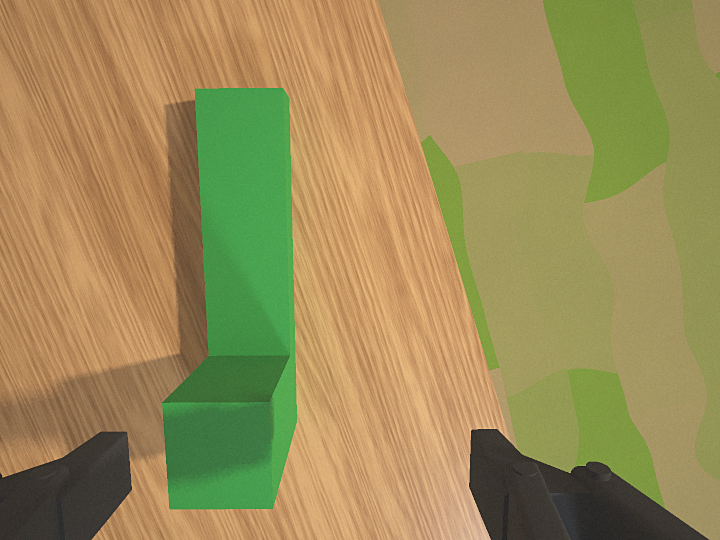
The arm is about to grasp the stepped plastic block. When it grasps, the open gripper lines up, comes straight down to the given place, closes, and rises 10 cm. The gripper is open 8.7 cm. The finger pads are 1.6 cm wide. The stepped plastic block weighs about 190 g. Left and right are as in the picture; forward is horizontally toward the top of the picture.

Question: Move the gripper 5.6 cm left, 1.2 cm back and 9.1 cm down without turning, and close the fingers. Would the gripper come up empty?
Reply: No

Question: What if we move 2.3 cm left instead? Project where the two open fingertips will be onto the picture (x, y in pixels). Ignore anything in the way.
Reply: (39, 461) and (381, 459)

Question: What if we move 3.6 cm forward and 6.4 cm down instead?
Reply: (206, 282) and (431, 281)

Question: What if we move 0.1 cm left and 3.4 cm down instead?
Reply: (178, 403) and (441, 402)

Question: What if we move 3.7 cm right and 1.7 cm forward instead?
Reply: (272, 397) and (618, 395)
